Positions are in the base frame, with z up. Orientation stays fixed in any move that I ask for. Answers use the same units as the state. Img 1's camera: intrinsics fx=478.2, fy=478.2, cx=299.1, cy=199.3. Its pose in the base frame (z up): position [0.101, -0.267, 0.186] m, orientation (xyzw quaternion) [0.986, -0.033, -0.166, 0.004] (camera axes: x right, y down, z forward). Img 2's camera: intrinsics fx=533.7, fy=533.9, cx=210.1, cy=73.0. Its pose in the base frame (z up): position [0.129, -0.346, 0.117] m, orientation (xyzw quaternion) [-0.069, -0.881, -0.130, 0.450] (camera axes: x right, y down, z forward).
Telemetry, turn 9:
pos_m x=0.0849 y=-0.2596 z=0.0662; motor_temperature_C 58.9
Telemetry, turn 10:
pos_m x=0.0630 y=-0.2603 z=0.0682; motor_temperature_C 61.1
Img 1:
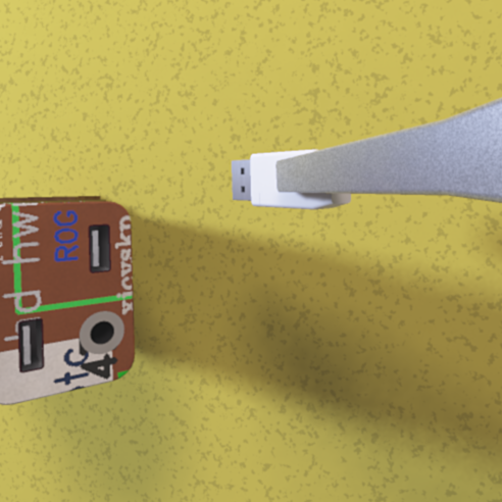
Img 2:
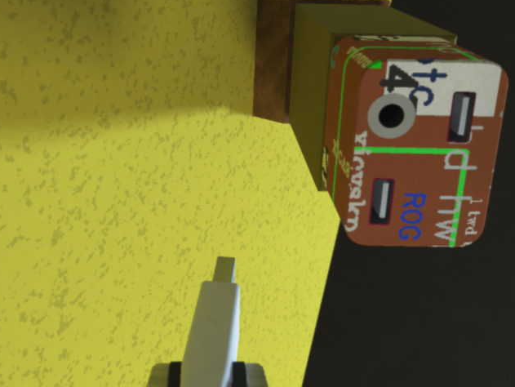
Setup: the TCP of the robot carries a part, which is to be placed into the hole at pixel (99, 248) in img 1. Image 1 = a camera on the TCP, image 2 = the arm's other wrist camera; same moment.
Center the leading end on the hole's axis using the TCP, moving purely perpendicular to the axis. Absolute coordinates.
x=0.0394 y=-0.2774 z=0.0998
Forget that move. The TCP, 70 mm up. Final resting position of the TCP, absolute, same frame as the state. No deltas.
x=0.0630 y=-0.2603 z=0.1382
